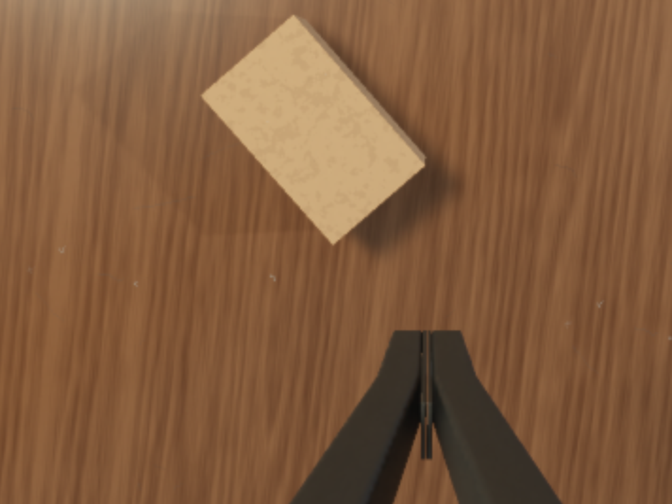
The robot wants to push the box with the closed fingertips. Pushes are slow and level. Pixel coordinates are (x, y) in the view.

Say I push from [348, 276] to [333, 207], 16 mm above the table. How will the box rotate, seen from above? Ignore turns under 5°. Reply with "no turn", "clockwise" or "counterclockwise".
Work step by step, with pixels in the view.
In the view, it goes mostly up.
The center of mass is at [318, 127].
The push's line passes through the center of mass.
Pushing up, through the center of mass, slides it with almost no turn.
Answer: no turn
